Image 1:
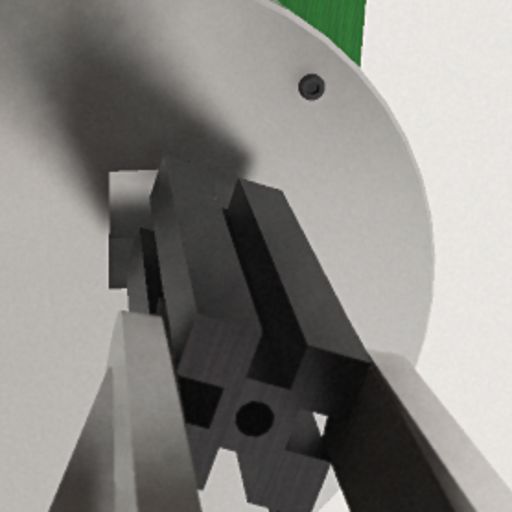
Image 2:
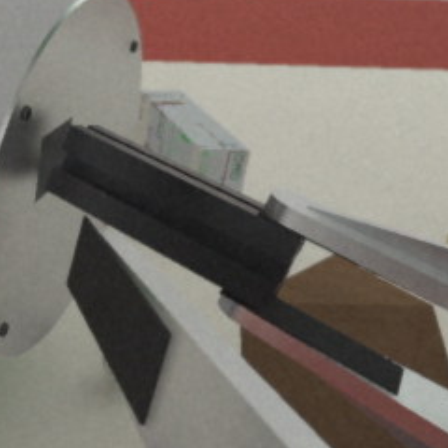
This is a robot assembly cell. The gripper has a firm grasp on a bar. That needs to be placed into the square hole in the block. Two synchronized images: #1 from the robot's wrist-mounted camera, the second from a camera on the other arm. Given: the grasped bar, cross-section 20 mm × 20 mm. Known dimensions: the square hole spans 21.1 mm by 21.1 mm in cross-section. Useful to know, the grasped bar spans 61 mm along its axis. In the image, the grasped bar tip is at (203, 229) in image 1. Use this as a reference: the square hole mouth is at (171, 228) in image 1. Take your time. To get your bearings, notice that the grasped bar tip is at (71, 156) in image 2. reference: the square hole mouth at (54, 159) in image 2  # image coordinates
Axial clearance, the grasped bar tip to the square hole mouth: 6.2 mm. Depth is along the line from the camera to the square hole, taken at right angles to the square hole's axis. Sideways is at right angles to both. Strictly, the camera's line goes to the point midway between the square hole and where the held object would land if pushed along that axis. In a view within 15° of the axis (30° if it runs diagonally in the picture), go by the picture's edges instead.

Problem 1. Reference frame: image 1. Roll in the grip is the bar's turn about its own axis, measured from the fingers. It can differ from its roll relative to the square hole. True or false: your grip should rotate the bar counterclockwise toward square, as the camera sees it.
True

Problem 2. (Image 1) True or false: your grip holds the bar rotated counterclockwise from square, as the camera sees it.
False
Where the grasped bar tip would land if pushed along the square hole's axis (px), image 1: (194, 214)
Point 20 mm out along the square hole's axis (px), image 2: (118, 179)
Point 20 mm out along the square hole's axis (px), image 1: (200, 282)
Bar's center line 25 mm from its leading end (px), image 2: (151, 197)

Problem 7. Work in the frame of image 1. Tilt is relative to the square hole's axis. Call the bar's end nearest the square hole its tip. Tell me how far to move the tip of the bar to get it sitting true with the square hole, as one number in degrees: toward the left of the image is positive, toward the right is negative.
6°
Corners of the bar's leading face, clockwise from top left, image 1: (163, 154), (282, 190), (241, 301), (125, 268)
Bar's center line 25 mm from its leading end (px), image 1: (219, 290)
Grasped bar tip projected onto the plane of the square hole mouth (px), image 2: (52, 150)

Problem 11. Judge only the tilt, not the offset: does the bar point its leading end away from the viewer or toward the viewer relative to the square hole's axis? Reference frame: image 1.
Away
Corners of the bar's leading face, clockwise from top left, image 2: (71, 125), (97, 124), (71, 183), (44, 189)

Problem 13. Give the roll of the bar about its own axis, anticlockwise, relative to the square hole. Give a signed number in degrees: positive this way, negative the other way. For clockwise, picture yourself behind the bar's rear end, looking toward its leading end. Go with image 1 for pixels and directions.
-17

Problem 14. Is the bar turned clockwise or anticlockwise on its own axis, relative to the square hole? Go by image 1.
Clockwise

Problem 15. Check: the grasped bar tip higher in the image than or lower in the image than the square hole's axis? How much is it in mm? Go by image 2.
2.4 mm higher

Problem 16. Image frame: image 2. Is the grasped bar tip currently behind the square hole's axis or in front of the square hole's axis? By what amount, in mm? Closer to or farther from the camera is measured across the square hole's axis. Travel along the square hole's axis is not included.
3.7 mm in front

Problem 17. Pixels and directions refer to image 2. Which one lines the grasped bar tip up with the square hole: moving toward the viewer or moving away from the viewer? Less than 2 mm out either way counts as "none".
Away
